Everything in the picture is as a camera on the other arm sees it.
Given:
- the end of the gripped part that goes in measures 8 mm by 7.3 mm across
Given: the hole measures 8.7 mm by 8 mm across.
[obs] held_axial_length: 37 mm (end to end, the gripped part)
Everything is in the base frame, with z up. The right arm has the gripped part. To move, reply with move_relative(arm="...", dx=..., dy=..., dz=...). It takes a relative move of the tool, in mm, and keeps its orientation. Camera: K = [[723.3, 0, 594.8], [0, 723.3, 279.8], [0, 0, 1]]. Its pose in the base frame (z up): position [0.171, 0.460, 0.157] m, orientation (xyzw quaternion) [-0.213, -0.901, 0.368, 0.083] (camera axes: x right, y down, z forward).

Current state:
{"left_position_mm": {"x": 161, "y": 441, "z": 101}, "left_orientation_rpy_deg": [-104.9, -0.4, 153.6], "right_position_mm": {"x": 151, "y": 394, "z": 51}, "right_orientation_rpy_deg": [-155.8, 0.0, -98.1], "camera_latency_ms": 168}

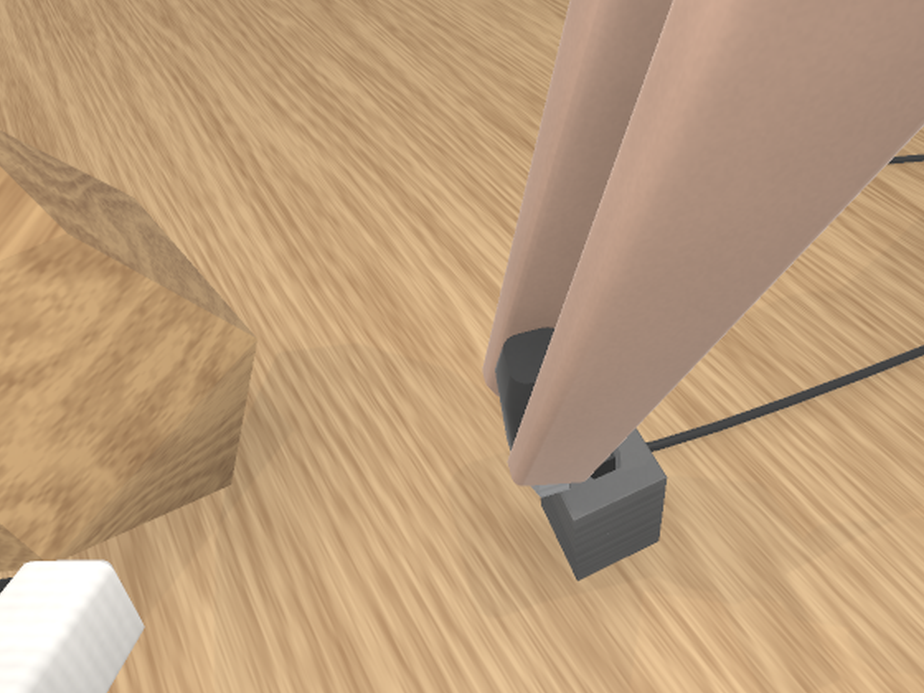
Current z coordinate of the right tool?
51
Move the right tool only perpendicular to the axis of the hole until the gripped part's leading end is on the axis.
move_relative(arm="right", dx=-11, dy=-1, dz=0)
